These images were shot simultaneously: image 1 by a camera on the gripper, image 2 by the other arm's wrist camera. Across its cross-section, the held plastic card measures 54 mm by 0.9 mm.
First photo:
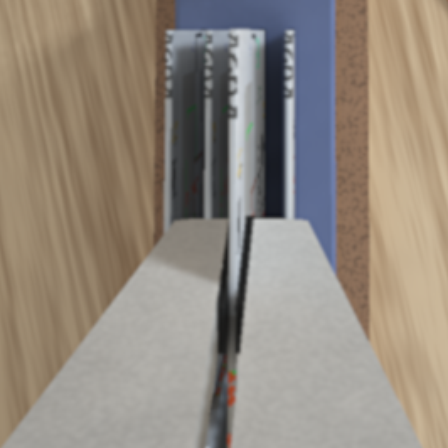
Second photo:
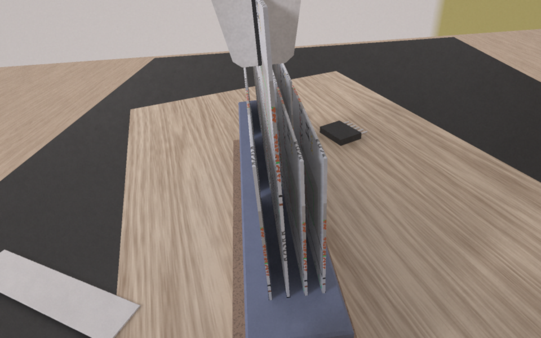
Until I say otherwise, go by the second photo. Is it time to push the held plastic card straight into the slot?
Yes. It's lined up and straight, so slide it straight in.
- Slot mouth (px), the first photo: [261, 168]
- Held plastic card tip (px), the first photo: [262, 168]
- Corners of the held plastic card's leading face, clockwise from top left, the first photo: [260, 37], [264, 37], [263, 301], [259, 301]
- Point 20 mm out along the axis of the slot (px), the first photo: [257, 184]
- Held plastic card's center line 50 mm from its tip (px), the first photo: [249, 216]
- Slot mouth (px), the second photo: [279, 238]
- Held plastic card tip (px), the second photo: [279, 238]
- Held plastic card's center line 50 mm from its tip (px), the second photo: [268, 122]
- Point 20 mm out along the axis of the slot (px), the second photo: [275, 198]
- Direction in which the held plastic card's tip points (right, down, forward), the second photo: [0.08, 0.84, 0.54]
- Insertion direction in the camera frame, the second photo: [0.08, 0.84, 0.54]
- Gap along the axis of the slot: 0.0002 m
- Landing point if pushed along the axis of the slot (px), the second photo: [279, 238]
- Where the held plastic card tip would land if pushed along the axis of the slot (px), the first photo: [262, 168]

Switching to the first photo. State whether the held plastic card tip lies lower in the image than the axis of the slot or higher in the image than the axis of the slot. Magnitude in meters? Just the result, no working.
0.0000 m
